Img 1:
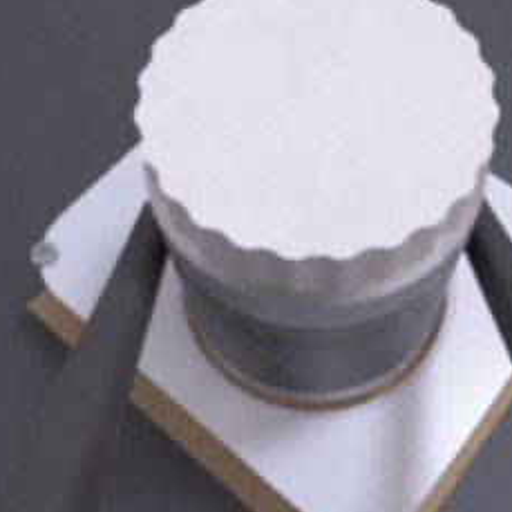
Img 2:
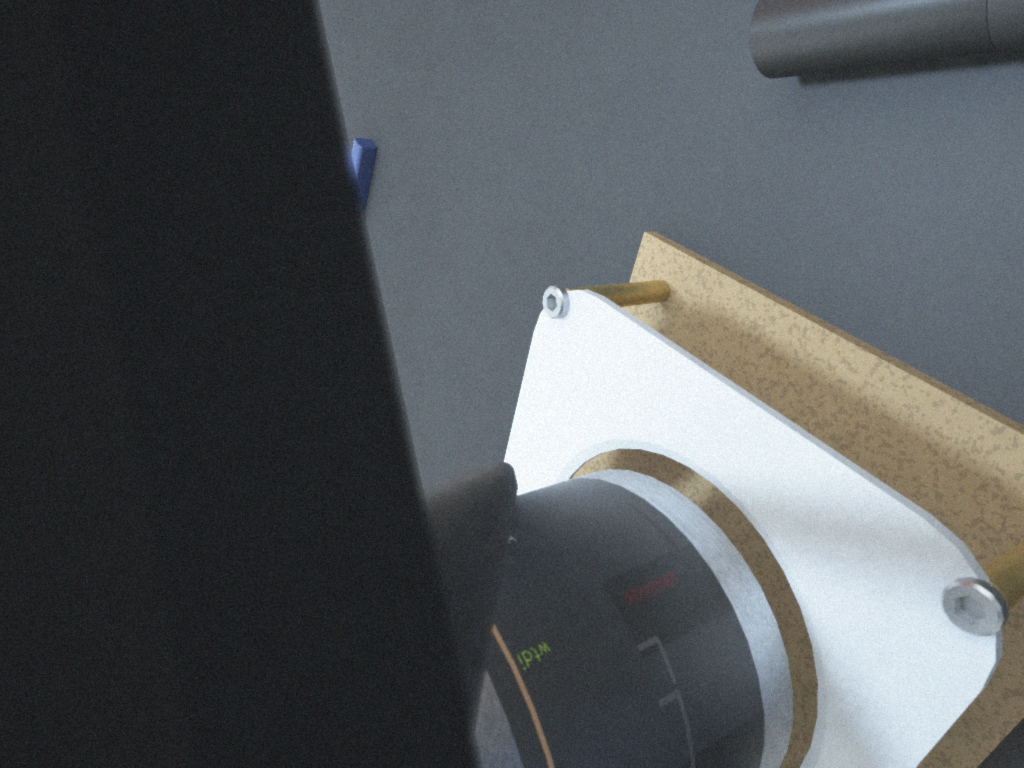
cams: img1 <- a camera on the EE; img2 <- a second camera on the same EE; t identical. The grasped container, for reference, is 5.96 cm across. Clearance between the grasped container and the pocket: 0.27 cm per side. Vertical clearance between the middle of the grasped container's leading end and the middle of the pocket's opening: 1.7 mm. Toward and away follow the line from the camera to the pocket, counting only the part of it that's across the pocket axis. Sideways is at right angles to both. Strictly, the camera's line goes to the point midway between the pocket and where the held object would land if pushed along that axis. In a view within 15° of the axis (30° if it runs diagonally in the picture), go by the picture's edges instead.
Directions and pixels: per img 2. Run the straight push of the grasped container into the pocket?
Yes. It's lined up and straight, so push it straight in.
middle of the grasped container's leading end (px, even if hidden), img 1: [313, 279]
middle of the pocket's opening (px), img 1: [314, 276]
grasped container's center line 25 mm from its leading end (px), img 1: [314, 232]
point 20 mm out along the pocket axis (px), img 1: [315, 239]
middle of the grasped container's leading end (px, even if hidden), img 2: [652, 624]
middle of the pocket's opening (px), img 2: [652, 619]
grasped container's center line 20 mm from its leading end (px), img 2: [569, 666]
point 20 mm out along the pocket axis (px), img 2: [570, 659]
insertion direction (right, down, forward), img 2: [0.81, -0.15, 0.56]
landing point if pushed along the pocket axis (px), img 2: [658, 621]
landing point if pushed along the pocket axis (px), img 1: [313, 282]
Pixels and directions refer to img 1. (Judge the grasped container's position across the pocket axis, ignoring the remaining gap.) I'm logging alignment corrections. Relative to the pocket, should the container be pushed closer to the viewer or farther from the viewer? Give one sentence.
It should be pushed farther from the viewer.
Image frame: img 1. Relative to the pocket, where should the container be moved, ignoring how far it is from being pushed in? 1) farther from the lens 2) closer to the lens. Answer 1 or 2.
1
